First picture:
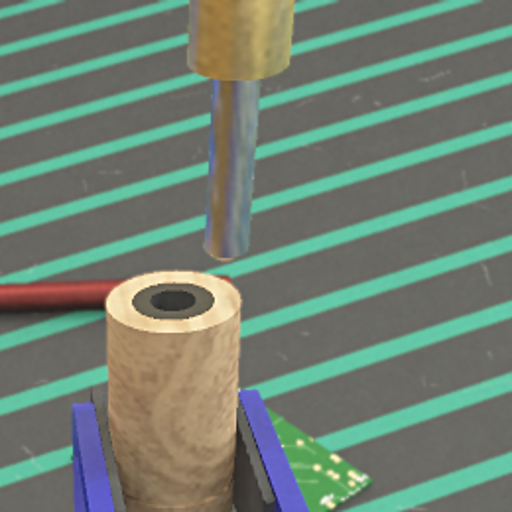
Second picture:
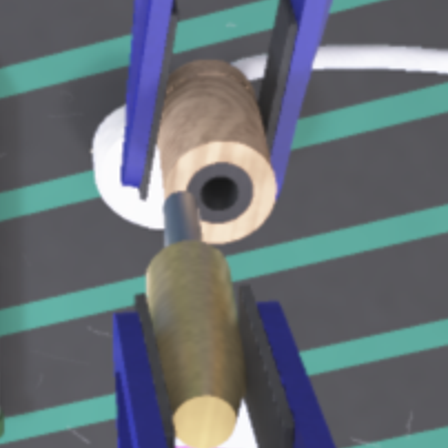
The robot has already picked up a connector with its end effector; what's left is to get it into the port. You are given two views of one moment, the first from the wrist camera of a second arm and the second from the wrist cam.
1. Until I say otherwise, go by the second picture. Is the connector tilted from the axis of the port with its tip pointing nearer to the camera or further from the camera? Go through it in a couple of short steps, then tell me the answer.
If it were straight, the connector would be seen about 27° from end-on
It's seen about 24° from end-on
Its tail end leans 27 - 24 = 3° nearer to the camera, so its tip points further from the camera
=> further
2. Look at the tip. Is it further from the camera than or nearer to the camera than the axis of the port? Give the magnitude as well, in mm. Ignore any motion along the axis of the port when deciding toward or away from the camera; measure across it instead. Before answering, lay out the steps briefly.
The second picture: tip at (180, 205), port at (219, 193)
The first picture: tip at (225, 253), port at (173, 301)
Let g be the gap along the axis, d the offset away from the second picture's camera, and s the offset to the right in the second picture
s ≈ -4.5 mm
In the second picture it looks 0.4 mm out along the axis: 0.45 g + 0.89 d + 0.02 s = 0.4
In the first picture it looks 4.2 mm out along the axis: 0.89 g + 0.41 d - 0.2 s = 4.2
Solving: g = 4.5 mm, d = -1.7 mm
=> 1.7 mm nearer
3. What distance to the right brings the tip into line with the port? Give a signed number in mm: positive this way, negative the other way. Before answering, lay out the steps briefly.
Tip at (180, 205), port at (219, 193)
Gap along the axis ≈ 4.5 mm
Pushed straight in, it lands at (177, 187)
Its miss has a component of 40.4 px to the left
Scale that way ≈ 9.06 px/mm
Offset = 40.4 / 9.06 = 4.5 mm
=> 4.5
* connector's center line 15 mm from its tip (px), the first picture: (235, 95)
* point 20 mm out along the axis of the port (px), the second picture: (234, 280)
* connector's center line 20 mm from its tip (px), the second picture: (189, 287)
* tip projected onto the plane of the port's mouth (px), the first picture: (224, 297)
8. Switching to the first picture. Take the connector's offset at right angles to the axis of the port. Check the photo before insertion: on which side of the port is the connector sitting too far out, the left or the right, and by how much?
The right, 4.7 mm
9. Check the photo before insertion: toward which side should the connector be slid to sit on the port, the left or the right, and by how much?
The left, 4.7 mm
